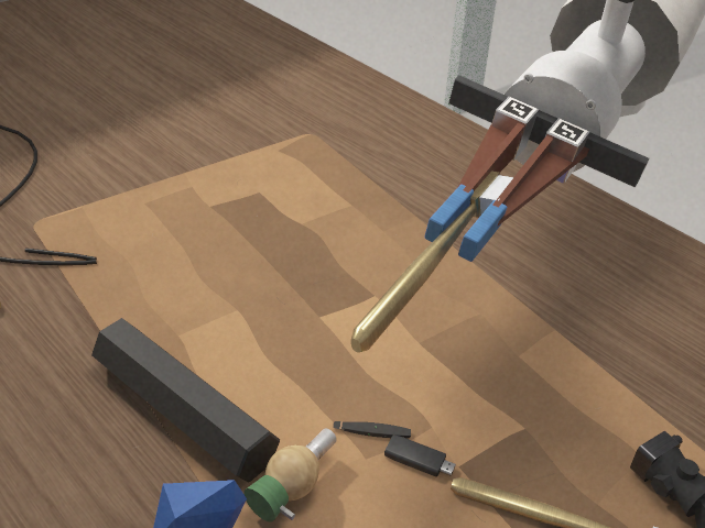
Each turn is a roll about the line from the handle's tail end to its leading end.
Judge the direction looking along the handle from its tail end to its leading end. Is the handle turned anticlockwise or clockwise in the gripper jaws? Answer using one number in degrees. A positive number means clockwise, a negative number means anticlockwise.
18

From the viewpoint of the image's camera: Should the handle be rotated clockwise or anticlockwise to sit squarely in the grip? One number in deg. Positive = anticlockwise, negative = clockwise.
-18

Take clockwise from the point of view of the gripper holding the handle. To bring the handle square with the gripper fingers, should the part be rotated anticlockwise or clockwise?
anticlockwise
